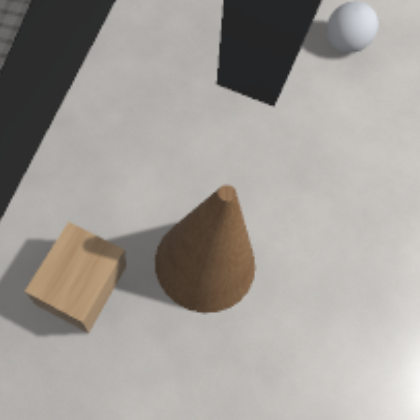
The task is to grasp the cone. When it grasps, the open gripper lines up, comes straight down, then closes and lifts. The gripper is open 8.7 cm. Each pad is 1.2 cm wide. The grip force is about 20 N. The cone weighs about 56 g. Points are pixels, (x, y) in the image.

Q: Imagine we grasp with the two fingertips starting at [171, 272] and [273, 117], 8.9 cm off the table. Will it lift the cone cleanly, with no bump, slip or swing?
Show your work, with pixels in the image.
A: Way in: clear.
The fingers overlap it by 0.4 cm from their tips.
Width at the pads: 0.9 cm
Once gripped, the pads press on it about 15° from head-on.
Weight: about 56 g
Center of mass: [209, 247], 0.1 cm horizontally from the middle of where it's gripped
The pads can hold that.
Answer: Yes
